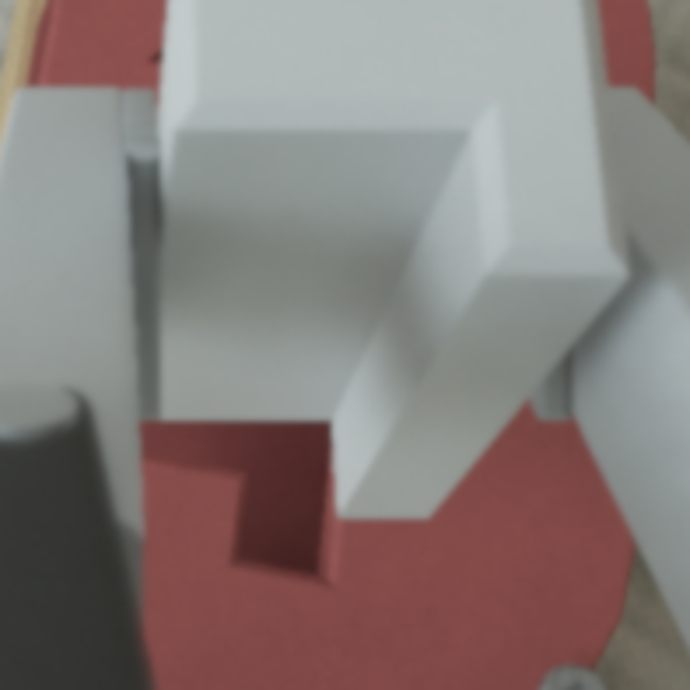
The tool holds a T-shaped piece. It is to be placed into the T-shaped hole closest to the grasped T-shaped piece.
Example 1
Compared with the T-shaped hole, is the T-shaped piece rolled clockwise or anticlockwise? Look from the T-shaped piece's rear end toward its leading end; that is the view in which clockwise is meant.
anticlockwise

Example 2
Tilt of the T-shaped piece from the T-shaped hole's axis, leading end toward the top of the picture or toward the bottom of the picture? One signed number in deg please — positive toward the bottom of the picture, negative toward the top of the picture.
+1

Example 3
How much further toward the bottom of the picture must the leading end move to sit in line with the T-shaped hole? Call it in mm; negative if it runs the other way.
-1.0

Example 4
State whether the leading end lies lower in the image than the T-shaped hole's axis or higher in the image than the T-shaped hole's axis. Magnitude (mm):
1.0 mm lower

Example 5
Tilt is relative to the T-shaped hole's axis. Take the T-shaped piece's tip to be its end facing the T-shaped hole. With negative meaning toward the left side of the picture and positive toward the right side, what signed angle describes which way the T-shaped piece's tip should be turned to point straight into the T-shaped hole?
-7°

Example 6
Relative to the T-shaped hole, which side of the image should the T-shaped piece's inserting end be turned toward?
Left
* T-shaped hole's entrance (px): x=219, y=412
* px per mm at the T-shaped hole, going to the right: 10.2
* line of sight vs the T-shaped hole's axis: 13 degrees

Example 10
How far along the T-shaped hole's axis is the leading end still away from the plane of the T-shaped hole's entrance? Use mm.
Can't tell exactly from nearly end-on: roughly 15 to 40 mm. A look from the side would settle it.
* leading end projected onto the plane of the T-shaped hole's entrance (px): x=219, y=423
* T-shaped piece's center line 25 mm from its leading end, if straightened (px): x=343, y=313
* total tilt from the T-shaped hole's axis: 7 degrees
